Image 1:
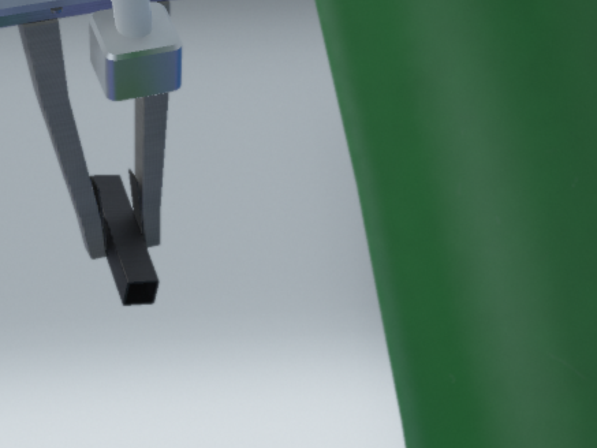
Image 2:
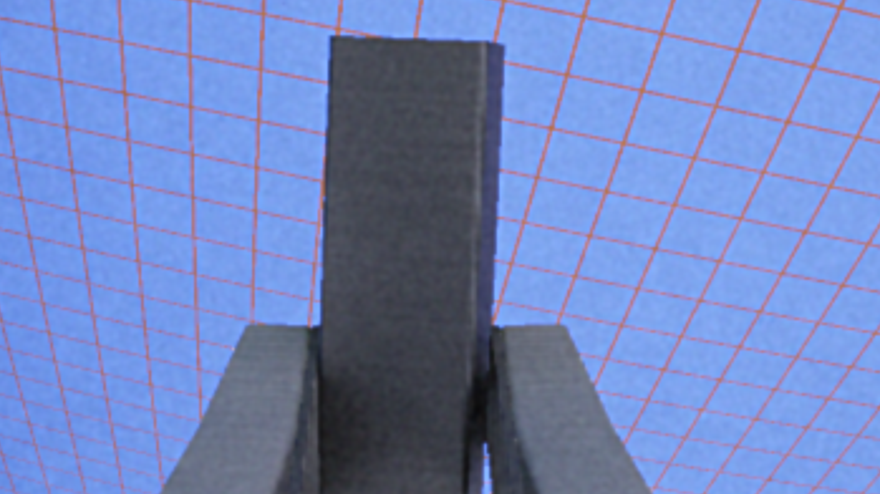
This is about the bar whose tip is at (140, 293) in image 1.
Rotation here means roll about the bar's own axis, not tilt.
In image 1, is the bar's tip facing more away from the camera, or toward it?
toward
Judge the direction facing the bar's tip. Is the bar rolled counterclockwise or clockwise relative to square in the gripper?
clockwise
